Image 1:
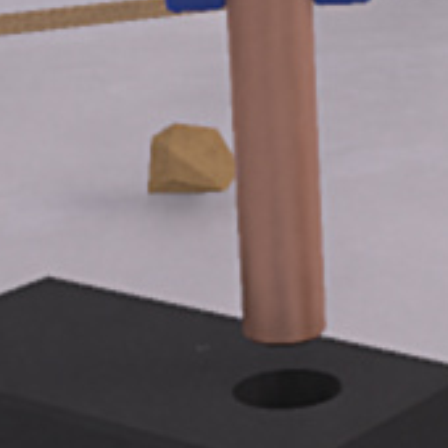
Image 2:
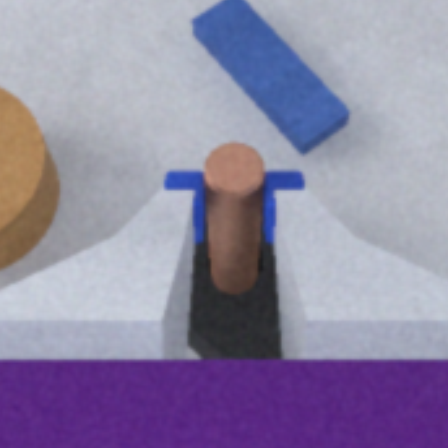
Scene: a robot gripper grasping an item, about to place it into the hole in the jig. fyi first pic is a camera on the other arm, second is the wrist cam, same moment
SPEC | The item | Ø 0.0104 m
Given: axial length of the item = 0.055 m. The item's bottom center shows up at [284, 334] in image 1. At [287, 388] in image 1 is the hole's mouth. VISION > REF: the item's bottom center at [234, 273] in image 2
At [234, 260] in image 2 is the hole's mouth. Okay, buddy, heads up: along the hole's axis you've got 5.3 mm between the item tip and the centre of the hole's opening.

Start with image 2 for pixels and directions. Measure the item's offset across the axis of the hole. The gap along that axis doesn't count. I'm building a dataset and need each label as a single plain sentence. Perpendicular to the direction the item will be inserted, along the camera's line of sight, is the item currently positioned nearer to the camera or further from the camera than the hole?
It is positioned nearer to the camera.
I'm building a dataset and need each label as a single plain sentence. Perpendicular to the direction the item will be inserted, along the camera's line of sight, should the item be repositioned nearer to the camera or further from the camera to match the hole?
It should be repositioned further from the camera.
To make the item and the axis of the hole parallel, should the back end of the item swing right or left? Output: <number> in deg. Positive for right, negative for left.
0
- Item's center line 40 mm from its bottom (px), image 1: [270, 17]
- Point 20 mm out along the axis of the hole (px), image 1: [280, 231]
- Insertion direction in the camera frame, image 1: [0.03, 0.98, 0.22]
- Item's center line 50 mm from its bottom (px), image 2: [234, 180]
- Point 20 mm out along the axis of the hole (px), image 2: [234, 228]
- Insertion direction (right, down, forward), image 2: [0.00, 0.40, 0.92]
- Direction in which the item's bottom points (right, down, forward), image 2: [0.00, 0.40, 0.92]
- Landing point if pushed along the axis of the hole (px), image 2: [234, 280]
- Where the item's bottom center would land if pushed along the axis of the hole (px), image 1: [286, 374]
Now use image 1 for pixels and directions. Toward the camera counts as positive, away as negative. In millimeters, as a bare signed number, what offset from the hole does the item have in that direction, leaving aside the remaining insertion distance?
-5.0
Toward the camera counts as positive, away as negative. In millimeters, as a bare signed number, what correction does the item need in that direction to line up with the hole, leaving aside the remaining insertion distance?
5.0
